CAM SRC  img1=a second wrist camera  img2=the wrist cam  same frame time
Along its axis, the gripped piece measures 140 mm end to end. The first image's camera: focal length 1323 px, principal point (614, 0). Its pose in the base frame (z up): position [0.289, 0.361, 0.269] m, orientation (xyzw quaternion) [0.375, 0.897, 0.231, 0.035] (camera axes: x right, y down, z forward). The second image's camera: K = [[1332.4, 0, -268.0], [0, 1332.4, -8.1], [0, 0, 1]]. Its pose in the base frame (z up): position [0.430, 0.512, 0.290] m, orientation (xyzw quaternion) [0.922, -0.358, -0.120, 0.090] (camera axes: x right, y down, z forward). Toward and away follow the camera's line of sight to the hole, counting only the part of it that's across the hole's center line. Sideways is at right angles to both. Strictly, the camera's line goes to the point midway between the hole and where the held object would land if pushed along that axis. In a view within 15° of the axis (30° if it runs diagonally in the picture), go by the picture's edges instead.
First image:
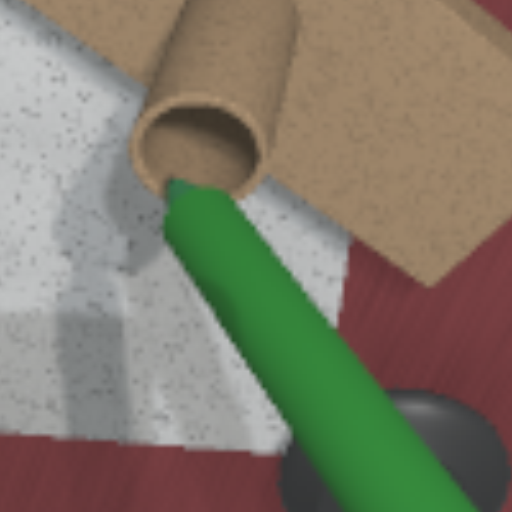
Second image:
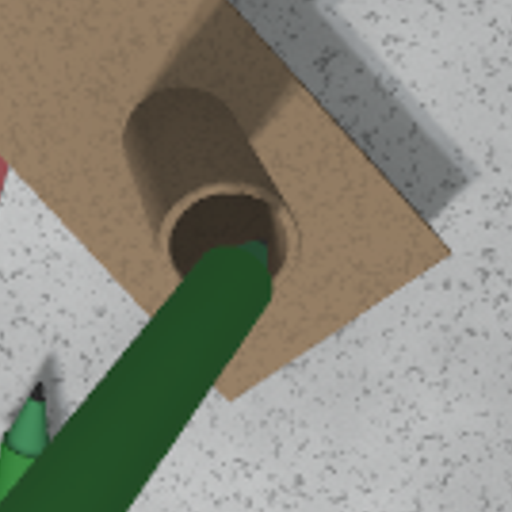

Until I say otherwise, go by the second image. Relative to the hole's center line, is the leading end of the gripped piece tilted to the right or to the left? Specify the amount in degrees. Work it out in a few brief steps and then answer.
Leading end at (263, 241)
50 mm back along its center line: (147, 396)
If it were straight, that would be at (357, 421)
The difference has a component of 180.6 px to the left
At about 8.33 px/mm, that's 180.6 / 8.33 = 21.7 mm
Its back end leans asin(21.7 / 50) = 26° that way, so its leading end points to the right
=> 26° right
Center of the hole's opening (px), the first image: (199, 155)
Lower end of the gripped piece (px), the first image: (169, 178)
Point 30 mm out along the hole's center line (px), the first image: (162, 273)
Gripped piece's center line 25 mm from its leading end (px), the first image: (223, 253)
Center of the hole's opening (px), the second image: (229, 245)
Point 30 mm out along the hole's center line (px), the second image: (273, 340)
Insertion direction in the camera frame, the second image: [0.16, -0.25, 0.96]
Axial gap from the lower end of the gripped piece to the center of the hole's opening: 2.7 mm
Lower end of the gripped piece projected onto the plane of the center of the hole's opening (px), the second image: (259, 234)
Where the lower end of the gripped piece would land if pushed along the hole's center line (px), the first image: (173, 169)
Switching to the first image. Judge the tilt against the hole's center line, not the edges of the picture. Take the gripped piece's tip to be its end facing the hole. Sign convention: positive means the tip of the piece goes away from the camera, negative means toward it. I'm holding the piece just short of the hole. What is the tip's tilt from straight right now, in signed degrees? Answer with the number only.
14
